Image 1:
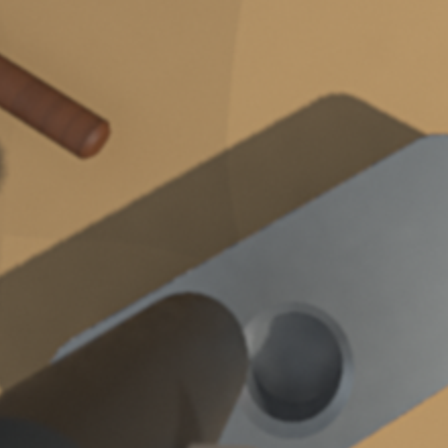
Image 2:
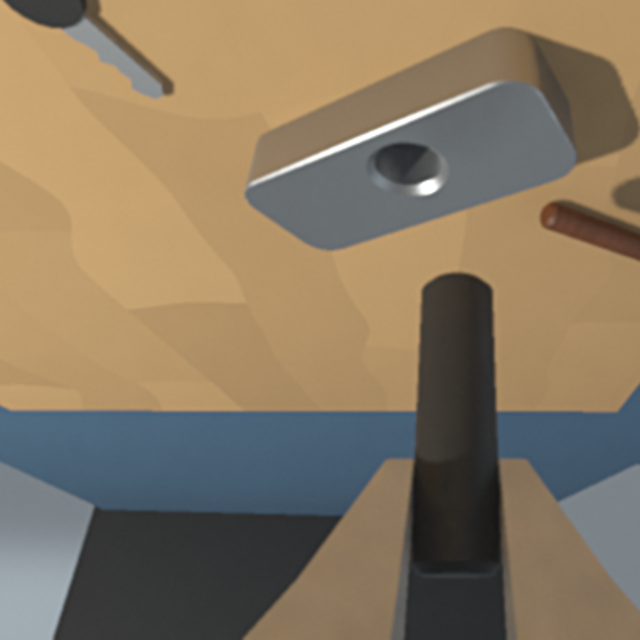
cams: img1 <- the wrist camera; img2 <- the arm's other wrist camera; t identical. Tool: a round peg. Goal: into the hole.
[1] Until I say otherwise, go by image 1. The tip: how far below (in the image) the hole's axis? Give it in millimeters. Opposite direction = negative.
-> -8.0
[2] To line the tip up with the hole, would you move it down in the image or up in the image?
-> Down
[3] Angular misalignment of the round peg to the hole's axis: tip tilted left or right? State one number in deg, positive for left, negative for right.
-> 0
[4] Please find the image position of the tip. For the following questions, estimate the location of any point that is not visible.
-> [187, 358]
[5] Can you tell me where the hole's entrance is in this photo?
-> [292, 368]
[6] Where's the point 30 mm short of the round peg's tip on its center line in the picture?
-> [129, 423]
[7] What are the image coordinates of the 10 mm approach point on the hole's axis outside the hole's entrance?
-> [289, 382]
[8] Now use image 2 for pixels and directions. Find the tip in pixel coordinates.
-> [457, 285]
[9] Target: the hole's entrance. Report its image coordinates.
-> [407, 170]
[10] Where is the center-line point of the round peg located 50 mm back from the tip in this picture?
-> [456, 496]
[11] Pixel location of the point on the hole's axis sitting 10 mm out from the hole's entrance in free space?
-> [405, 199]
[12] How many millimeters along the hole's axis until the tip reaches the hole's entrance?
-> 31.5 mm
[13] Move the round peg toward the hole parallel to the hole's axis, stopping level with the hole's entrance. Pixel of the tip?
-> [457, 188]
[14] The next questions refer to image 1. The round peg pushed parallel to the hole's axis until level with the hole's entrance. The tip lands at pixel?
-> [220, 321]
